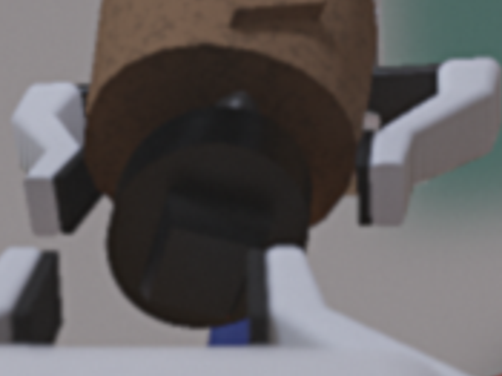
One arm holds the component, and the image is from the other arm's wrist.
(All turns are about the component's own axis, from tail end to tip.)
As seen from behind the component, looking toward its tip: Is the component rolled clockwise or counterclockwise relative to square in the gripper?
Counterclockwise
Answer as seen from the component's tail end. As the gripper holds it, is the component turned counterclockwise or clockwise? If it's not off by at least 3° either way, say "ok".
Counterclockwise
